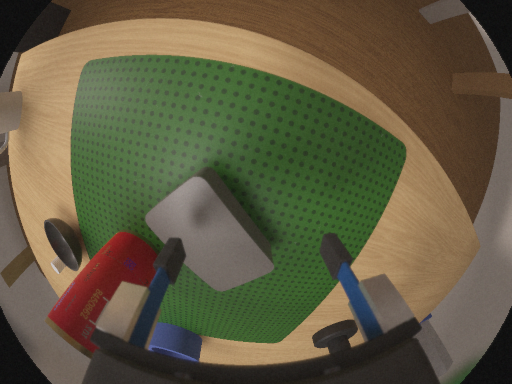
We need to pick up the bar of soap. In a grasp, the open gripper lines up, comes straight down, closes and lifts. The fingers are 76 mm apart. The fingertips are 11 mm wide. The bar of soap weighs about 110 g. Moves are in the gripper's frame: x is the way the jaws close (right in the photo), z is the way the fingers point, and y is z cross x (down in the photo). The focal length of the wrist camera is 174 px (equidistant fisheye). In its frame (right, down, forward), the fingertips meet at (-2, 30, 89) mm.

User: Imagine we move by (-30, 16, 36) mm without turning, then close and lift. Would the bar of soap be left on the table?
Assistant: No.

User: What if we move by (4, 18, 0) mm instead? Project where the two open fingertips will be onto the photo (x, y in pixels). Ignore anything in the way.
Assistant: (197, 270) and (320, 265)

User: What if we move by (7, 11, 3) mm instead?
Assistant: (200, 259) and (326, 253)

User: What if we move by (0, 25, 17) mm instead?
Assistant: (199, 259) and (306, 256)

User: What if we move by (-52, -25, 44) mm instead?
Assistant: (139, 183) and (230, 179)
